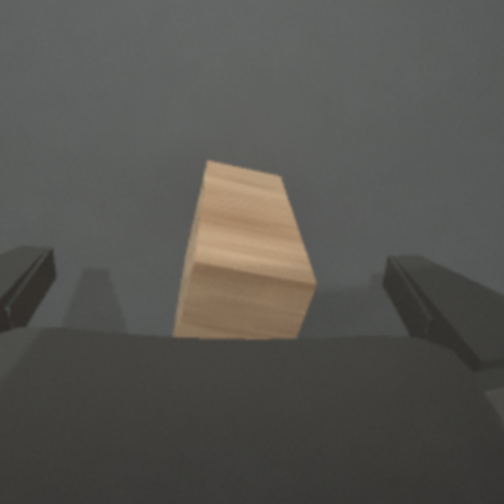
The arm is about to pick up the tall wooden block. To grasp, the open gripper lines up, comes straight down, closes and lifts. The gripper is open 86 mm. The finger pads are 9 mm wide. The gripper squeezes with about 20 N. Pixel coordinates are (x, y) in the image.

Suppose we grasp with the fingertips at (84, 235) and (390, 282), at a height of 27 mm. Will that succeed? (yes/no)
yes
